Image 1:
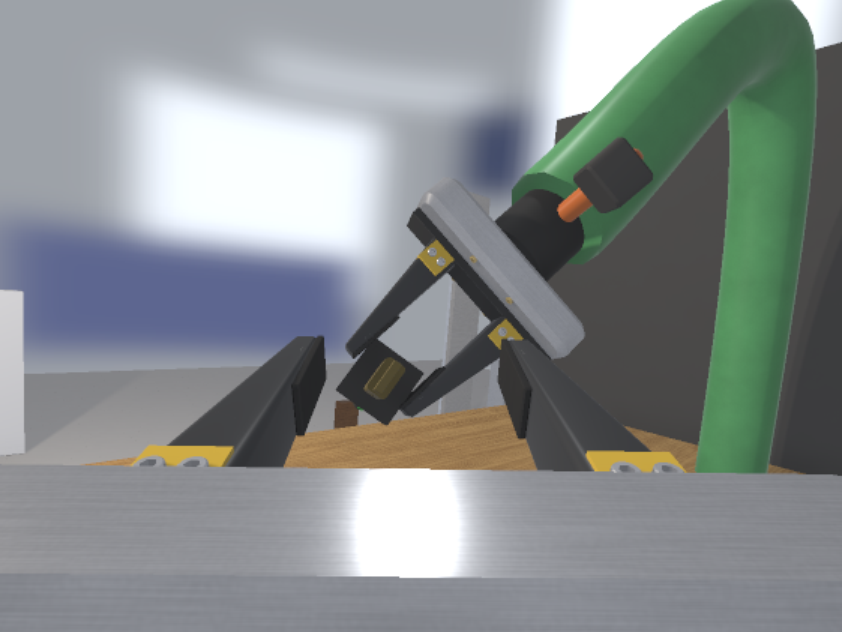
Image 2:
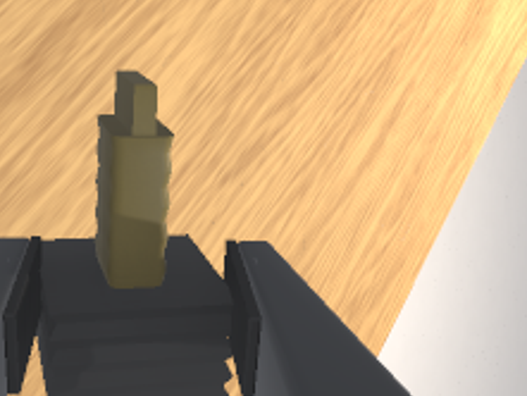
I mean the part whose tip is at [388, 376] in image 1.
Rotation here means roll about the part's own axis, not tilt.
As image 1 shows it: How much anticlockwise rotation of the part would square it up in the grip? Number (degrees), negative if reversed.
-12.0

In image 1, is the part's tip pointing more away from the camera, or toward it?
Toward
